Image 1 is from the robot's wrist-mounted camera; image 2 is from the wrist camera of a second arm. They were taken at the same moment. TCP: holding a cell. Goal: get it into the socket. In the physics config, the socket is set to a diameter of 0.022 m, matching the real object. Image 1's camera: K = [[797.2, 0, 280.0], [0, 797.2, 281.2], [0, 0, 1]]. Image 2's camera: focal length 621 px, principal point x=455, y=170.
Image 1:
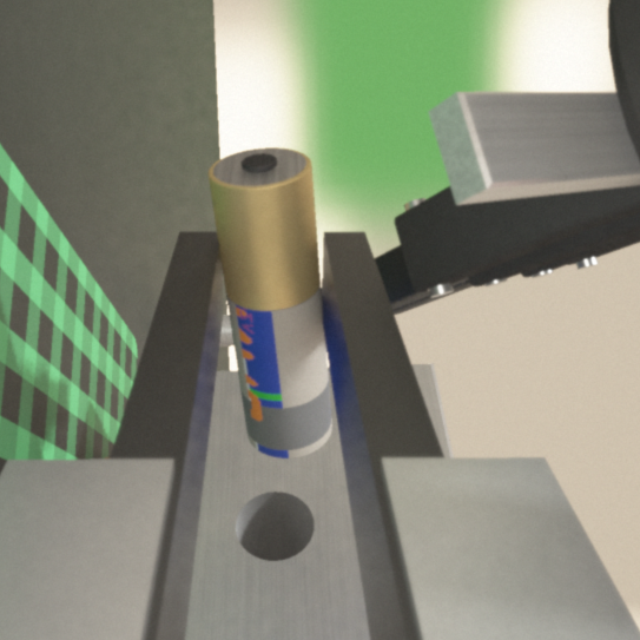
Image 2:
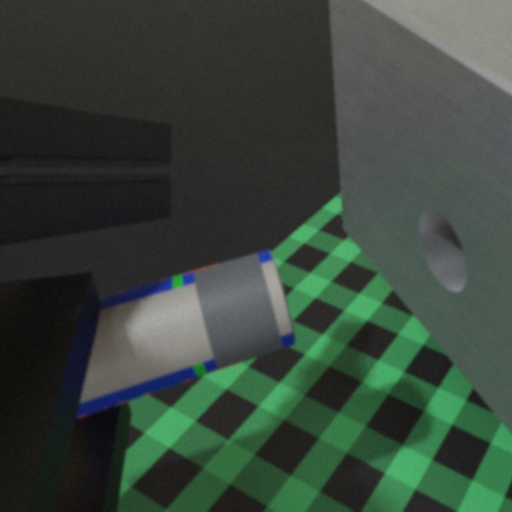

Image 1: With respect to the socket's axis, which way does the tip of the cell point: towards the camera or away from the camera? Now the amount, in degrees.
9 degrees towards

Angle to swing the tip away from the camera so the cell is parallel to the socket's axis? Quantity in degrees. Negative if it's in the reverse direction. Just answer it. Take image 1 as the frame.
+9

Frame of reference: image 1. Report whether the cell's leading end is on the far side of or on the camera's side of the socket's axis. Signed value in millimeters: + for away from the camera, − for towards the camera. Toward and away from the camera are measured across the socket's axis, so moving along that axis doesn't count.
+0.1

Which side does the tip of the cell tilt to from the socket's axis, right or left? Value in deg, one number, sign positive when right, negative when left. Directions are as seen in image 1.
+3

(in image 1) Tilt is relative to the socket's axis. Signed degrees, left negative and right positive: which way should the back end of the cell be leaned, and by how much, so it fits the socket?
+3°

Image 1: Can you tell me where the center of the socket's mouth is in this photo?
x=275, y=525

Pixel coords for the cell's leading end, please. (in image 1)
x=289, y=429

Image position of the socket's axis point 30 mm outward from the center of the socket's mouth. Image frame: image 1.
x=269, y=458

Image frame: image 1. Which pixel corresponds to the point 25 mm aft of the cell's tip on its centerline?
x=280, y=347

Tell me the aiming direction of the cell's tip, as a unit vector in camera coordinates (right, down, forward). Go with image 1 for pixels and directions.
[0.09, 0.85, 0.51]

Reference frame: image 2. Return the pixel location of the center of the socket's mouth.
x=441, y=250

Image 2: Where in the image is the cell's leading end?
x=283, y=296

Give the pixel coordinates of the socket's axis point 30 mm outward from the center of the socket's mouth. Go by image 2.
x=332, y=295

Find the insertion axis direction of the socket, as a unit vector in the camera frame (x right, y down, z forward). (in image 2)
[0.82, -0.28, 0.50]

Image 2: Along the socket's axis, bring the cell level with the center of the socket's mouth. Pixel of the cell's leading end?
x=441, y=233

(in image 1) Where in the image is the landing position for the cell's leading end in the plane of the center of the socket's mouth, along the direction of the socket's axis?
x=294, y=523

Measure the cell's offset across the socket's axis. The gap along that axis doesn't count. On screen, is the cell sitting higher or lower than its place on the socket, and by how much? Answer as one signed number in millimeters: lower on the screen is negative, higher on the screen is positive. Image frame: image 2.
+4.0 mm
